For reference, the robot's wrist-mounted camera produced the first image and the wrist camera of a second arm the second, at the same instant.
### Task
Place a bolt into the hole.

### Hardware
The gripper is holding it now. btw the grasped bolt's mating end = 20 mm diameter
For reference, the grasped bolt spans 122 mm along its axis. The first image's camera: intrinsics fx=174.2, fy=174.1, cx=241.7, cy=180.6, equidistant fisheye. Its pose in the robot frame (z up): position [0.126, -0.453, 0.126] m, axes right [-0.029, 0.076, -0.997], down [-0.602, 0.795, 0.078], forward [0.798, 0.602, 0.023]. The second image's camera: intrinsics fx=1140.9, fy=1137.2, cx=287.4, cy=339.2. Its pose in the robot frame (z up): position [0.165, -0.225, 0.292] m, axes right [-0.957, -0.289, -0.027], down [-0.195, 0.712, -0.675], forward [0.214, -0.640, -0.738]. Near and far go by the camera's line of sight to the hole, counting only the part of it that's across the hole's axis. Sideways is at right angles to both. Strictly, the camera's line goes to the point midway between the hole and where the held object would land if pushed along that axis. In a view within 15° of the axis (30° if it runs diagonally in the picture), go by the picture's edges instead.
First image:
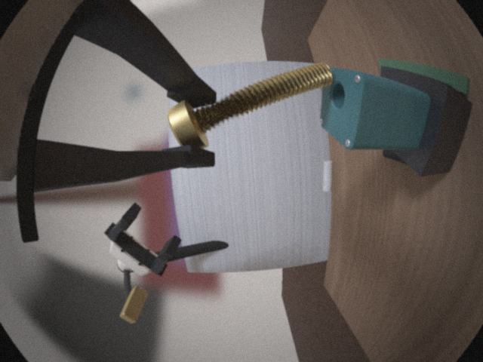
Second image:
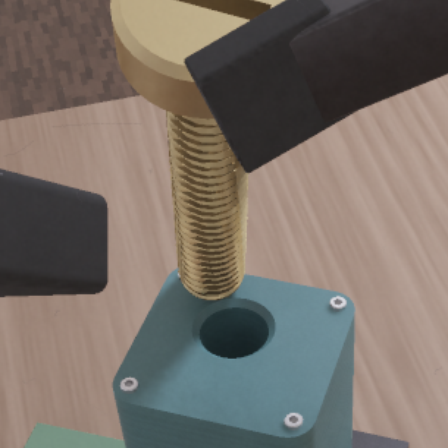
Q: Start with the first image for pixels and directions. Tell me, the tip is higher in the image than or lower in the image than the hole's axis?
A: higher
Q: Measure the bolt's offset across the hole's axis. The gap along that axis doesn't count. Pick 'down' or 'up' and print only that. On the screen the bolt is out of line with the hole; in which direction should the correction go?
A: down
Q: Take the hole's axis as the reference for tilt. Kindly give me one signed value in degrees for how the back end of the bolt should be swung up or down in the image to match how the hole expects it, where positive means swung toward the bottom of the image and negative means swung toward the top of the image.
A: -18°
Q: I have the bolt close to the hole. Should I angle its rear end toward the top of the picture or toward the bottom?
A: Top
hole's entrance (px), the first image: (336, 95)
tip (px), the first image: (325, 73)
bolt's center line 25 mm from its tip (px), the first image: (300, 80)
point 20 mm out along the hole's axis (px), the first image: (313, 93)
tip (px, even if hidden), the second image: (211, 272)
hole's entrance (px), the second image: (233, 327)
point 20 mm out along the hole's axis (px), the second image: (229, 278)
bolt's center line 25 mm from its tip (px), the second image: (210, 231)
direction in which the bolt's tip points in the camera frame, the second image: [-0.05, 0.39, 0.92]
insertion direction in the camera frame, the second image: [0.03, 0.67, 0.74]
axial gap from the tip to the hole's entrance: 4.4 mm
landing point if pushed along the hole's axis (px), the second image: (212, 282)
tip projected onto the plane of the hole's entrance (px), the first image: (330, 74)
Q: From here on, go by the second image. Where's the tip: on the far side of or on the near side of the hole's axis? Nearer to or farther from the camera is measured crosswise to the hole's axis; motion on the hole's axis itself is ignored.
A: far side
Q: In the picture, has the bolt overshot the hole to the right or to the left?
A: It has overshot to the left.
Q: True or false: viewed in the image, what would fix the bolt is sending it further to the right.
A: True
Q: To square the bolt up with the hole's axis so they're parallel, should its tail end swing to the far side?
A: yes
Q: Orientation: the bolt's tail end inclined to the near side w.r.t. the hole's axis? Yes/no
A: yes
